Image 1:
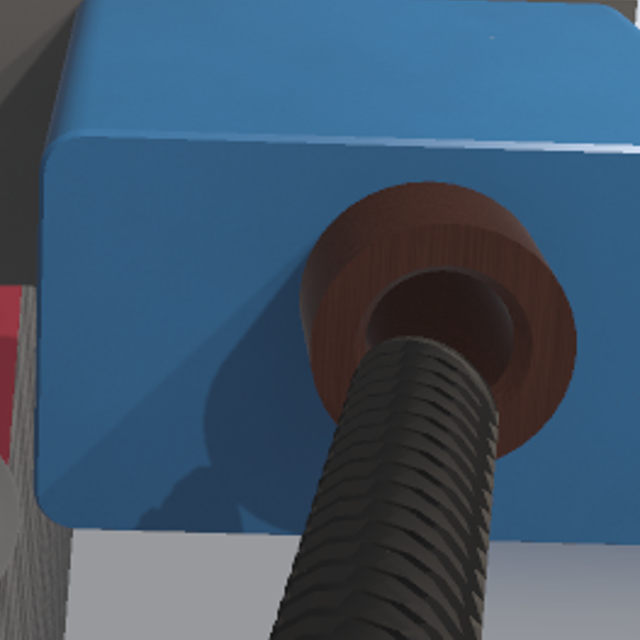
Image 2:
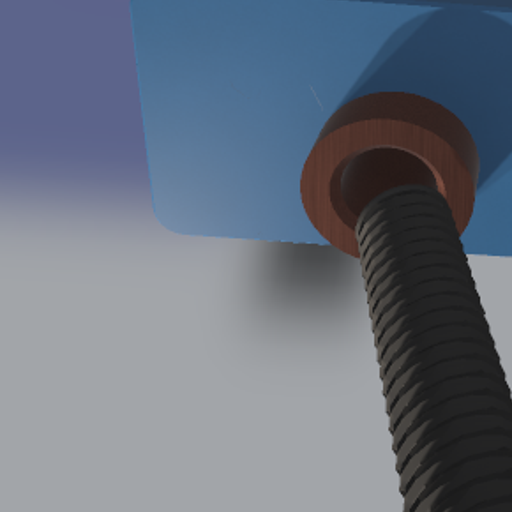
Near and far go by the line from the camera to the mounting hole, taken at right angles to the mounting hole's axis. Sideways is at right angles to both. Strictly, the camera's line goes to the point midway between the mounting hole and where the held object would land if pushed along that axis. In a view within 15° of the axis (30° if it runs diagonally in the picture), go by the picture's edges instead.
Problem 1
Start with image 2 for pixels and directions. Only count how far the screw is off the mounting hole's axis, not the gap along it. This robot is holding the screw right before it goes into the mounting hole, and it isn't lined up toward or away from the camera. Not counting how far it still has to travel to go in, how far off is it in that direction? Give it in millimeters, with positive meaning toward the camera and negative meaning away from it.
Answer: +3 mm

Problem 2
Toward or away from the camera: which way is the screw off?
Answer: Toward the camera

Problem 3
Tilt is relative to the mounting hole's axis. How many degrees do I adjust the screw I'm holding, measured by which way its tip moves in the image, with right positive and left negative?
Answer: 21°

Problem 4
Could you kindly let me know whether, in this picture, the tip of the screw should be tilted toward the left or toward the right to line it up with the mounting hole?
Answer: The tip should be tilted toward the right.

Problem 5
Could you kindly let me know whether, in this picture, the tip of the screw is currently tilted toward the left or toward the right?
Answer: The tip is tilted toward the left.

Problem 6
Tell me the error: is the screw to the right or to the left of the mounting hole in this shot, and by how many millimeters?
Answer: To the right, 5 millimeters

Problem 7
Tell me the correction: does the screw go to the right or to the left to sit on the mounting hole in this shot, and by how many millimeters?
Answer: To the left, 5 millimeters

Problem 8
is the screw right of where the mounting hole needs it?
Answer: yes
